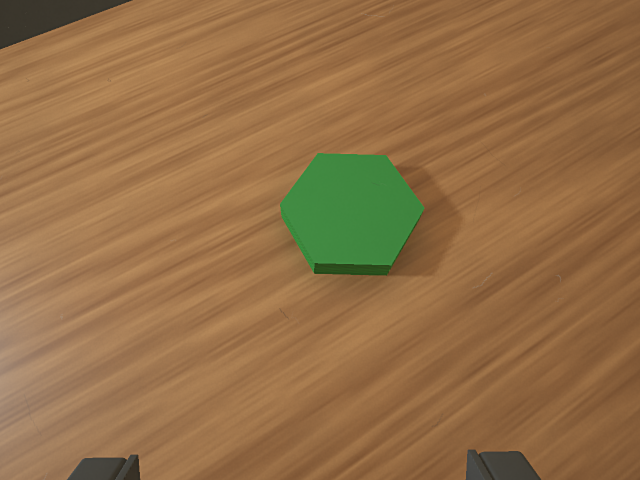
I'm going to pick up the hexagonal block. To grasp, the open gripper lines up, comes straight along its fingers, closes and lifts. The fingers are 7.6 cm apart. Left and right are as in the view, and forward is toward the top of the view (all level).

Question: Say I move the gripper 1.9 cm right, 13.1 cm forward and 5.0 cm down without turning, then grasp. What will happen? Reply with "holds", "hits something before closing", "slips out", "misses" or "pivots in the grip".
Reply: misses
